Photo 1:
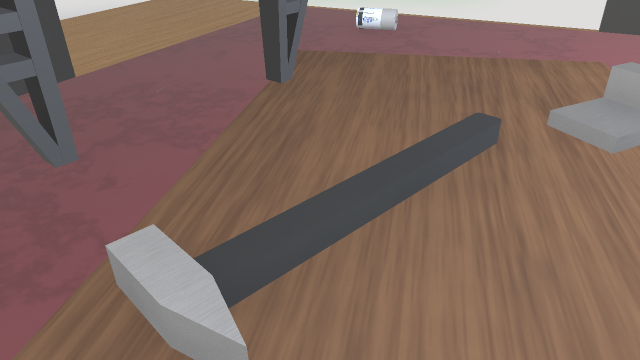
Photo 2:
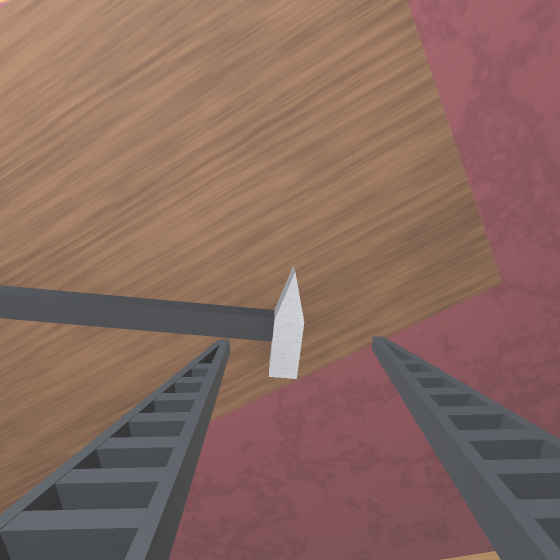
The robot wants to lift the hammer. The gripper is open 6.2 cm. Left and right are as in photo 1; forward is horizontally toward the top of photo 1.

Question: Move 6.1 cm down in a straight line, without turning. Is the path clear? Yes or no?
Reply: Yes
